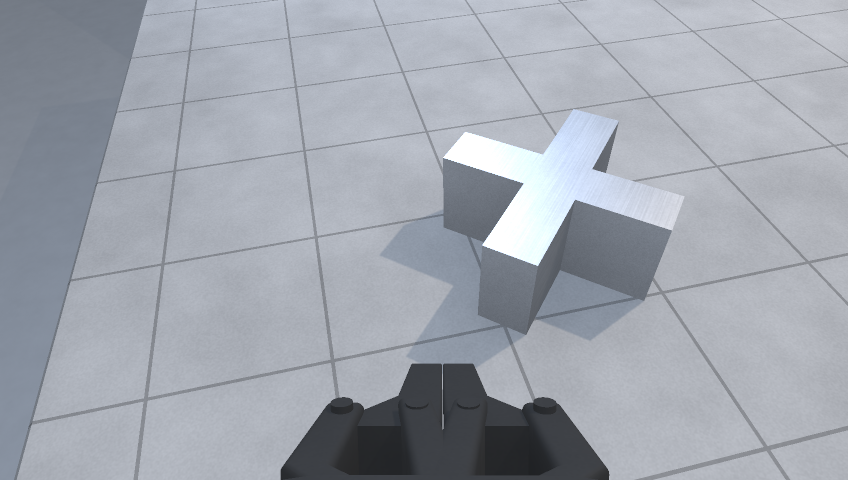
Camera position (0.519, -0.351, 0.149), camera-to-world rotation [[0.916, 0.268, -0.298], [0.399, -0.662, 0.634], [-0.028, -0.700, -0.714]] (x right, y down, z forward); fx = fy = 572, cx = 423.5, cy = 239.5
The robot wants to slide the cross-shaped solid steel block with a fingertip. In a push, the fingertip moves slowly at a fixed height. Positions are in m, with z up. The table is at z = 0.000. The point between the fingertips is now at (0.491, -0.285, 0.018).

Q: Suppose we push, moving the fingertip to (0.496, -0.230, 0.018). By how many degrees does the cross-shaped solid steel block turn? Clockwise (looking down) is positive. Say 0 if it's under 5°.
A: 0
